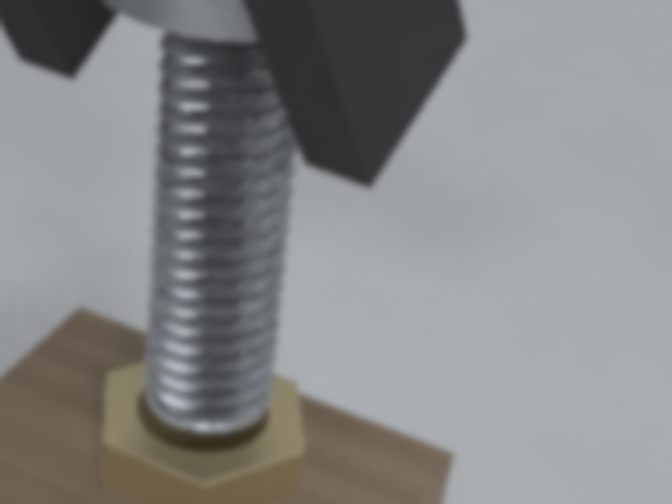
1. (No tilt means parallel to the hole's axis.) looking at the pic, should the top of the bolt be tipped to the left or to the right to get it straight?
right

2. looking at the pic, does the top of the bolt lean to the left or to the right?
left

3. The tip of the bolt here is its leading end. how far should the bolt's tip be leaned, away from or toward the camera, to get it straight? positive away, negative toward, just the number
+2°
